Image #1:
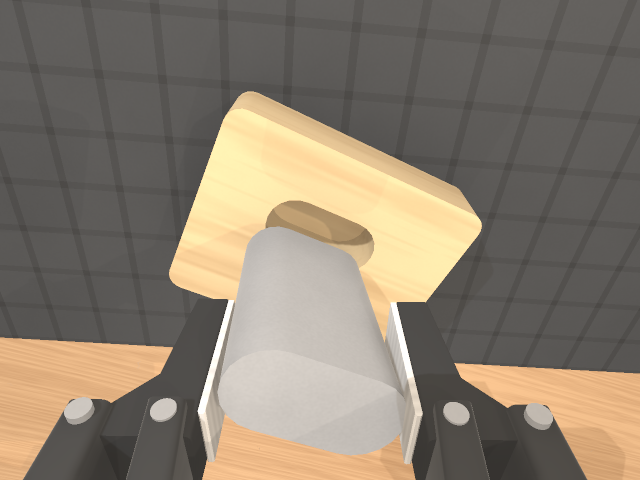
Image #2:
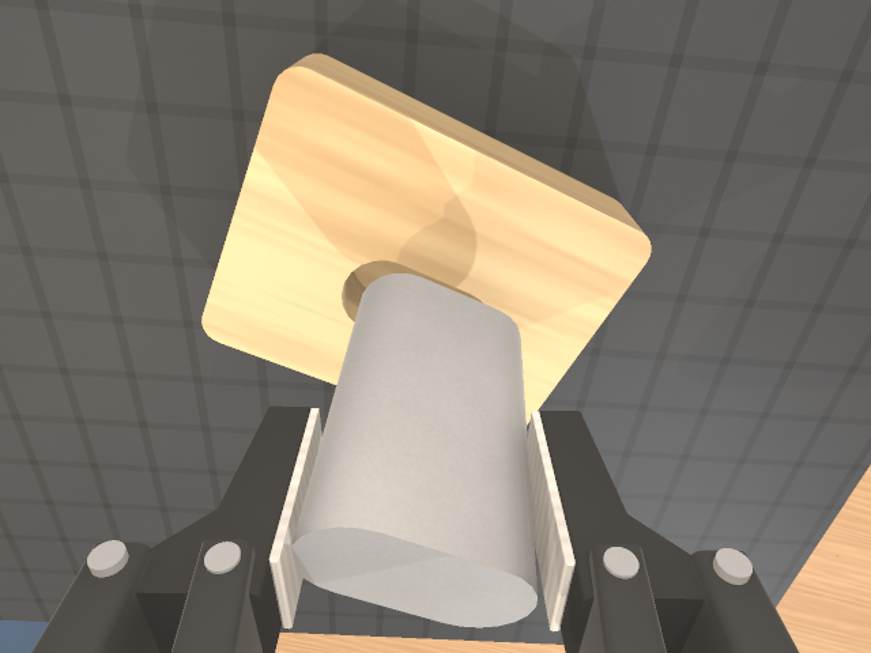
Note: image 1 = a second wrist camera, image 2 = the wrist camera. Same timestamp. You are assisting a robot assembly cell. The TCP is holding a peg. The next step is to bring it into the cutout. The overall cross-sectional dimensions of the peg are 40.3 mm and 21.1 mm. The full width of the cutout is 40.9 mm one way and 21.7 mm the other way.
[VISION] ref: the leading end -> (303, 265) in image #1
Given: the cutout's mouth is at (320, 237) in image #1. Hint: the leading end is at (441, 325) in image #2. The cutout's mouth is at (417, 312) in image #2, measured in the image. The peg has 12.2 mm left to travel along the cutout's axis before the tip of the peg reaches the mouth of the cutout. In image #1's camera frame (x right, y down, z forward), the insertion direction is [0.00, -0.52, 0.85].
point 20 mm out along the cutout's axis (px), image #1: (320, 270)
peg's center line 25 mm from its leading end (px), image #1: (306, 305)
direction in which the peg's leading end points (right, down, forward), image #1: [-0.08, -0.40, 0.91]
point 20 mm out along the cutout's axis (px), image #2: (415, 356)
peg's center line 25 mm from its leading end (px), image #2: (433, 402)
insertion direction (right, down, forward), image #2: [0.00, -0.52, 0.85]
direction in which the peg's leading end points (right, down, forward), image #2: [0.07, -0.64, 0.77]
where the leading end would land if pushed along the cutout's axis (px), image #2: (440, 300)
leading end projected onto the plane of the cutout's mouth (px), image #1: (304, 246)
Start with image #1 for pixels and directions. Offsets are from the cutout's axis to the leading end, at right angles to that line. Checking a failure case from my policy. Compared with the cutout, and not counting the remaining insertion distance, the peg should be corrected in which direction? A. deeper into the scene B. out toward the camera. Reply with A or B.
B
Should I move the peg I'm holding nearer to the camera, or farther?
I should move it nearer.
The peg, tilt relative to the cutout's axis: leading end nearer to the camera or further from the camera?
further
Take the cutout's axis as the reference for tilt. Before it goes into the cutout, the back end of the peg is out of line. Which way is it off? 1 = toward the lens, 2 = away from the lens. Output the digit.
1
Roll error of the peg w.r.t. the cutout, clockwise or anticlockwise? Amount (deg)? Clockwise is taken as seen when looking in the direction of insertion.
0 degrees
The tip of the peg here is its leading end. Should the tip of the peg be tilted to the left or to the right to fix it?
The tip should be tilted to the right.
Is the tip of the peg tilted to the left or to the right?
The tip is tilted to the left.
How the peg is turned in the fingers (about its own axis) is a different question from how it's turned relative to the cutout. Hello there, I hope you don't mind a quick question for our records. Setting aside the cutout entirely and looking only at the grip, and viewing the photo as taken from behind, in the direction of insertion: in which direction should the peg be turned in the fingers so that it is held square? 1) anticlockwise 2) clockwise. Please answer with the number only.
1
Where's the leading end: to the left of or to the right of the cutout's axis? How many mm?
5.8 mm left
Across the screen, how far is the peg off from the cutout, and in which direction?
5.8 mm to the left
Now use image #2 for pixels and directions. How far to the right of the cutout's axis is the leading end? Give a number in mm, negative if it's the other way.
5.8
